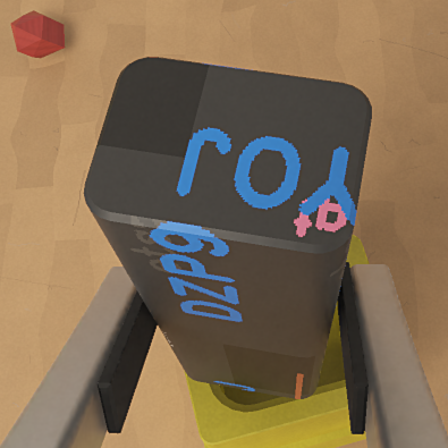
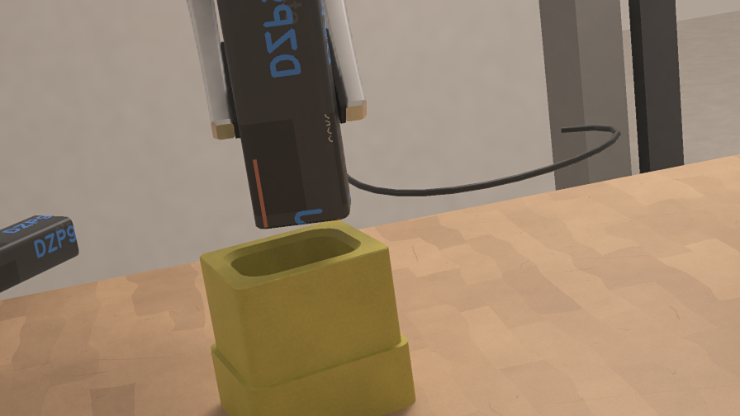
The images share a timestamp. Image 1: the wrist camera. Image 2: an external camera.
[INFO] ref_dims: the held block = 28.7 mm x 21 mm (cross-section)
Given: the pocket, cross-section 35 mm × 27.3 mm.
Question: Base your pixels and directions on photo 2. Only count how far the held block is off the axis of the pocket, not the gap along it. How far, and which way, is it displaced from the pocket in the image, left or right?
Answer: 5.7 mm right
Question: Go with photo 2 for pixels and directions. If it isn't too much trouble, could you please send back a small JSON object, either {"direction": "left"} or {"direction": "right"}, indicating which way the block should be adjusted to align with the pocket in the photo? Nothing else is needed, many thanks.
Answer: {"direction": "left"}
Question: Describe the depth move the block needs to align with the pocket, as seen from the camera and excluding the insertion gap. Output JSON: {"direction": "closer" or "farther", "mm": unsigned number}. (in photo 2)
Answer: {"direction": "closer", "mm": 5.4}
